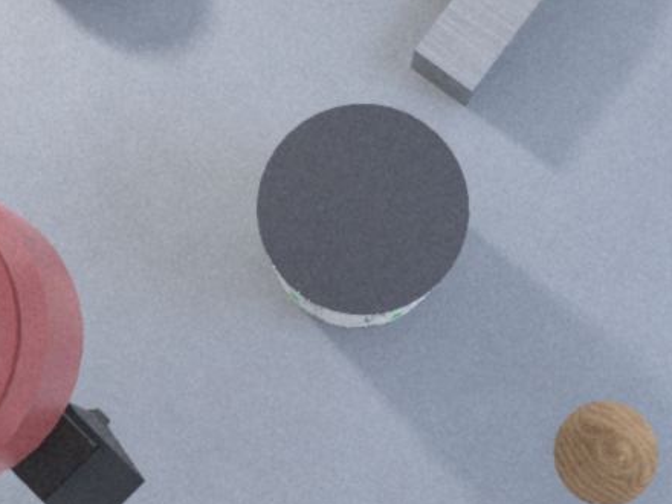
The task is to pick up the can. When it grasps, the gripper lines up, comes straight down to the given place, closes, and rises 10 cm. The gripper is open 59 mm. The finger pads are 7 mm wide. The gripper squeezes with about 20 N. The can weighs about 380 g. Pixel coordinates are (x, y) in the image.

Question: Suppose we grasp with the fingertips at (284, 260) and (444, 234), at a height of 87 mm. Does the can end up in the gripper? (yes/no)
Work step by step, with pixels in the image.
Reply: Way in: a finger hits the can at (282, 266).
Answer: no
